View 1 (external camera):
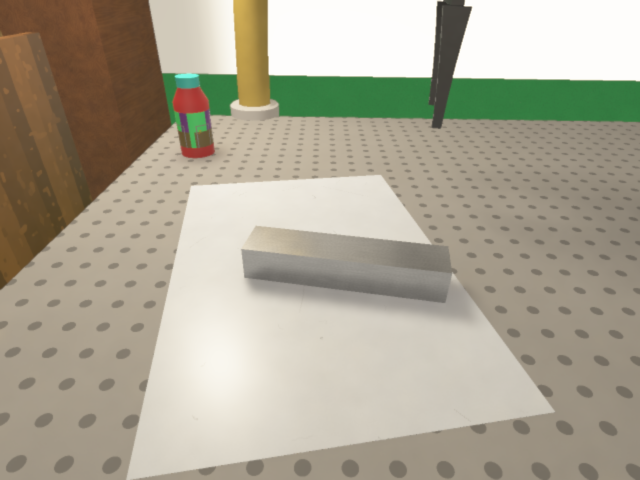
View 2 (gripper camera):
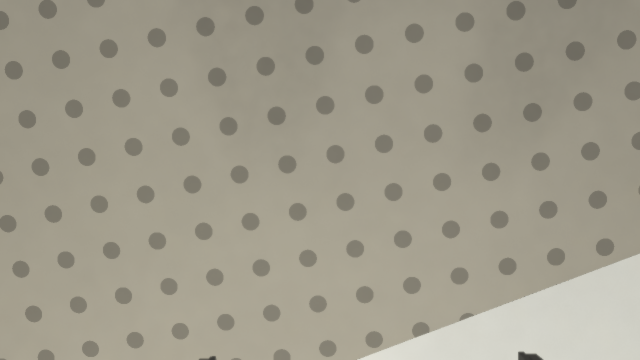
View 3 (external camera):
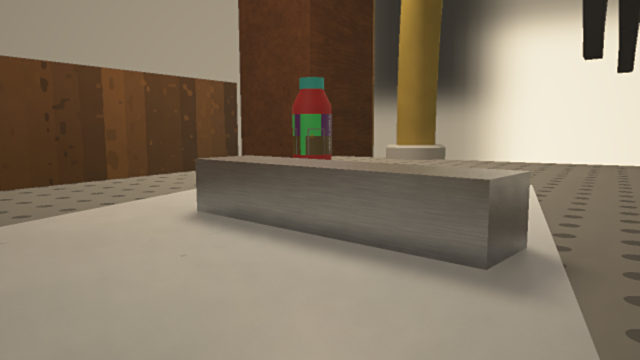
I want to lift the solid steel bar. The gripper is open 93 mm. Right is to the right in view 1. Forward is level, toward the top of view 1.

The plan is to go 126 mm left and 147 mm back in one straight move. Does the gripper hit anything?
No.
